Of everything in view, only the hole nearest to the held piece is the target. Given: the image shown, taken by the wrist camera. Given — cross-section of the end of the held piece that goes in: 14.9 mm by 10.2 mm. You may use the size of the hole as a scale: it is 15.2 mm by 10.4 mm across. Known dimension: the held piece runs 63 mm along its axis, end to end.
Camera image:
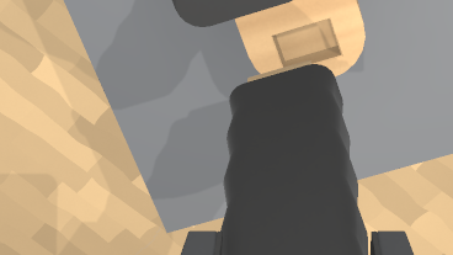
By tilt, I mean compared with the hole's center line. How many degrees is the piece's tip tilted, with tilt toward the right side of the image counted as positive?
-2°
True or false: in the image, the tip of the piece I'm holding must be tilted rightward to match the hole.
True
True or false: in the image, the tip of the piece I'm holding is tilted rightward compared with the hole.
False
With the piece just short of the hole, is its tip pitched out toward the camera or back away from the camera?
Out toward the camera
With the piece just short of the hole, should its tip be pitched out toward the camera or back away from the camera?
Back away from the camera
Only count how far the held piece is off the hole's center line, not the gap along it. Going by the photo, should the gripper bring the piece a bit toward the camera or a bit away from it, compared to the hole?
A bit toward the camera, 2 mm.
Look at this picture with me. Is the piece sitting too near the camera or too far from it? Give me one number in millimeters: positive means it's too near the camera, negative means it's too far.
-2 mm
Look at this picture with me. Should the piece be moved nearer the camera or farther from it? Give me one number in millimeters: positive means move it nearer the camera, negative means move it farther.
+2 mm
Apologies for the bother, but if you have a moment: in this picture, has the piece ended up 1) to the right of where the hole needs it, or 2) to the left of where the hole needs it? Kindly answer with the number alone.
2
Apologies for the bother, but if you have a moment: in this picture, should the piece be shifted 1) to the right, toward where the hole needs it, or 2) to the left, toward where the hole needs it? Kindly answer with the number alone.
1
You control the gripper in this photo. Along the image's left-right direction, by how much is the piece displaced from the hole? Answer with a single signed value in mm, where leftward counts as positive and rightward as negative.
+5 mm
